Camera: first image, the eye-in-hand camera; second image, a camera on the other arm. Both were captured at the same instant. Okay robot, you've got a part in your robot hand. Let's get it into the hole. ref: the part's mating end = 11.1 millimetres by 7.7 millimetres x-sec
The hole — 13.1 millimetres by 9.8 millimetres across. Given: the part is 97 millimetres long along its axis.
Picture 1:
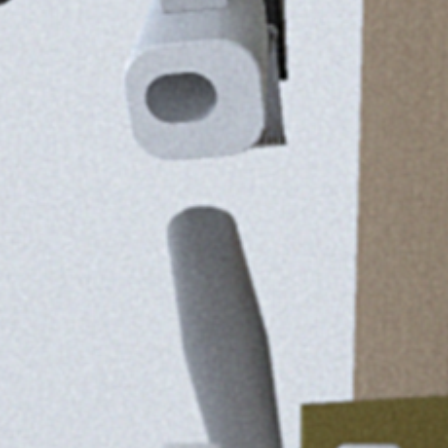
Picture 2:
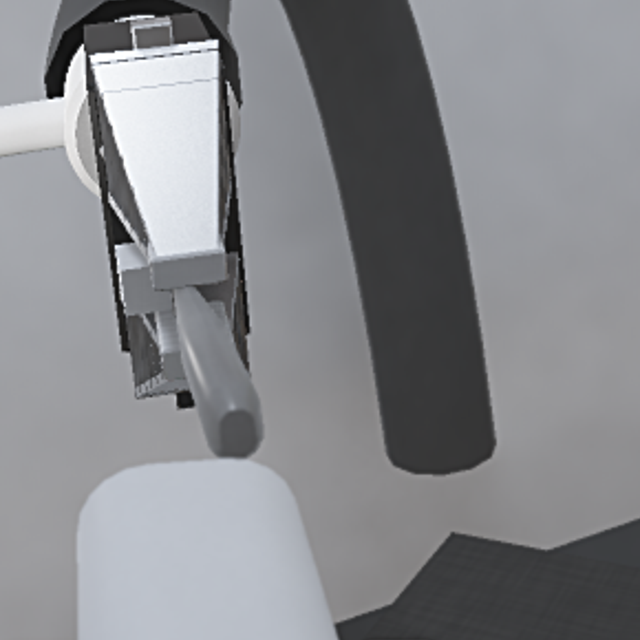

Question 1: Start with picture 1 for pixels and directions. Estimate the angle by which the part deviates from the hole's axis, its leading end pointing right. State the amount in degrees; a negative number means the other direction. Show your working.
Leading end at [199, 218]
50 mm back along its center line: [242, 424]
If it were straight, that would be at [166, 439]
The difference has a component of 71.4 px right
At about 8.81 px/mm, that's 71.4 / 8.81 = 8.1 mm
Its rear end leans asin(8.1 / 50) = 9° that way, so its leading end points left
Final answer: -9

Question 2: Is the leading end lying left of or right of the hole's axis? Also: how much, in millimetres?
right, 6.7 mm

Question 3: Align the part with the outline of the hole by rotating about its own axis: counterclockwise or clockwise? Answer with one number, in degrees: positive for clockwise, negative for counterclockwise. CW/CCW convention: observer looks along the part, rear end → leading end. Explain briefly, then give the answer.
Across its leading end, its midline runs from [178, 220] to [220, 217]
Matched to the hole, that would run from [178, 222] to [219, 215]
So it's rolled about 5° clockwise
Final answer: -5

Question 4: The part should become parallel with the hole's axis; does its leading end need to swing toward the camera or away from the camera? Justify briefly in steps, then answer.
Leading end at [199, 218]
50 mm back along its center line: [242, 424]
If it were straight, that would be at [166, 439]
The difference has a component of 22.9 px toward the camera
At about 7.12 px/mm, that's 22.9 / 7.12 = 3.2 mm
Its rear end leans asin(3.2 / 50) = 4° that way, so its leading end points away from the camera
Final answer: toward

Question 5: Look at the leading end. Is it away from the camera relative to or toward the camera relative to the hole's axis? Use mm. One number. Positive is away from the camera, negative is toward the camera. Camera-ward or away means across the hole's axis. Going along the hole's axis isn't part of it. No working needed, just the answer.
+8.4

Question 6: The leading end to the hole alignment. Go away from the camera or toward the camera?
toward
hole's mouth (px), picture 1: [181, 98]
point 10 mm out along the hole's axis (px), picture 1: [175, 120]
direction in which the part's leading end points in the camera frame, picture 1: [-0.15, -0.32, 0.94]
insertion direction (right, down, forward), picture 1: [0.02, -0.35, 0.93]
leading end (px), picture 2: [238, 433]
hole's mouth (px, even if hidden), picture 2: [178, 544]
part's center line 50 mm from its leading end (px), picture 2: [194, 320]
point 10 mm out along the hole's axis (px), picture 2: [171, 488]
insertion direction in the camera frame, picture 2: [0.12, 0.30, -0.95]
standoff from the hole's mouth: 26.7 mm
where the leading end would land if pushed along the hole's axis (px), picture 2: [272, 569]
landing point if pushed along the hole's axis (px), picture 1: [210, 145]

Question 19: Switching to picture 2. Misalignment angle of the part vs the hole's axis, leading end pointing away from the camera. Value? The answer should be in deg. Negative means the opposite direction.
-10

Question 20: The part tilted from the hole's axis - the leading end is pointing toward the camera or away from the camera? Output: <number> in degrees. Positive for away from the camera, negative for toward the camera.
-10

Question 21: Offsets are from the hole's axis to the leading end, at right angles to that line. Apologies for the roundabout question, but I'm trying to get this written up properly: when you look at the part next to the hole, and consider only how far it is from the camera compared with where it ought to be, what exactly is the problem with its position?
It's too far from the camera

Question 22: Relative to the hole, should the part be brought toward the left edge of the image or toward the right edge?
It should be brought toward the left edge.

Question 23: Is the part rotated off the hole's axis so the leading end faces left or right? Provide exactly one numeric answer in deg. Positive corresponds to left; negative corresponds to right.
-2

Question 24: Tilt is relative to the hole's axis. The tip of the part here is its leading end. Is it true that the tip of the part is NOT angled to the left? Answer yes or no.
yes
